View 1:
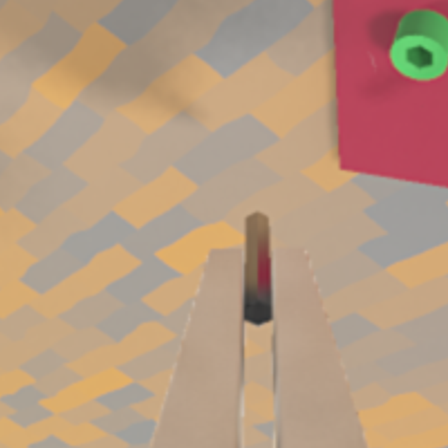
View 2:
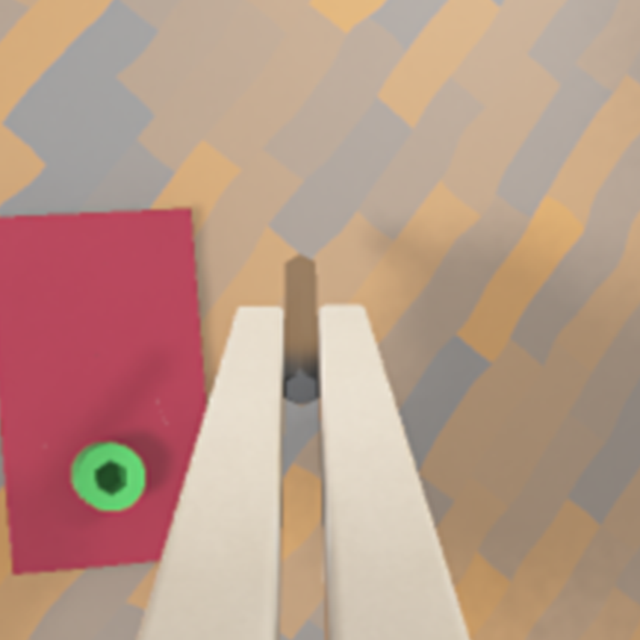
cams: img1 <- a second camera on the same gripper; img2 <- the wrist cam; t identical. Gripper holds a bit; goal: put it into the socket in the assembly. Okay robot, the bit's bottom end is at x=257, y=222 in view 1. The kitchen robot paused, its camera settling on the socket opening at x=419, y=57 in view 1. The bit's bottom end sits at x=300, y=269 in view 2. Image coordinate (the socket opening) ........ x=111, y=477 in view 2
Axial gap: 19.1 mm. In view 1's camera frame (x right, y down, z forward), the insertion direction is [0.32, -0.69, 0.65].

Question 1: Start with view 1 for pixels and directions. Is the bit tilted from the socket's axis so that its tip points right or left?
left
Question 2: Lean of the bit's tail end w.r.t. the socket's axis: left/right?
right
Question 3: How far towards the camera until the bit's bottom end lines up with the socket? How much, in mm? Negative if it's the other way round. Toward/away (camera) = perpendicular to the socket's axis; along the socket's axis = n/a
+32
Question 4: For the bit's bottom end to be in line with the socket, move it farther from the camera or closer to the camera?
closer
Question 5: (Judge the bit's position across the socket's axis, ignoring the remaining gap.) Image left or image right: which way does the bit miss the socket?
Image left
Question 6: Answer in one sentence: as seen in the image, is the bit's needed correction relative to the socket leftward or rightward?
Its needed correction is rightward.
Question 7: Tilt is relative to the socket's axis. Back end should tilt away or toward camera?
away
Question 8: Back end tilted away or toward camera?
toward
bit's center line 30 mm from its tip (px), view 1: x=258, y=302
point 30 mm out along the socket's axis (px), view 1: x=380, y=191
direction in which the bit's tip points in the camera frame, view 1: [0.03, -0.31, 0.95]
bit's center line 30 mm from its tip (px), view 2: x=301, y=374
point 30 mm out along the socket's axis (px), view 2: x=154, y=495
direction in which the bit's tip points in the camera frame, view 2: [0.03, -0.31, 0.95]
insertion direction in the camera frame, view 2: [-0.27, 0.18, 0.95]
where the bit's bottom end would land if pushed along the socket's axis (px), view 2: x=261, y=279
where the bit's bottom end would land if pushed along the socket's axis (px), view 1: x=287, y=146
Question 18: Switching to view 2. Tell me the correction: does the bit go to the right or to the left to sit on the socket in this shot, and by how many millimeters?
To the left, 22 millimeters
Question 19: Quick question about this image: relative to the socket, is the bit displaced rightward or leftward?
It's displaced rightward.
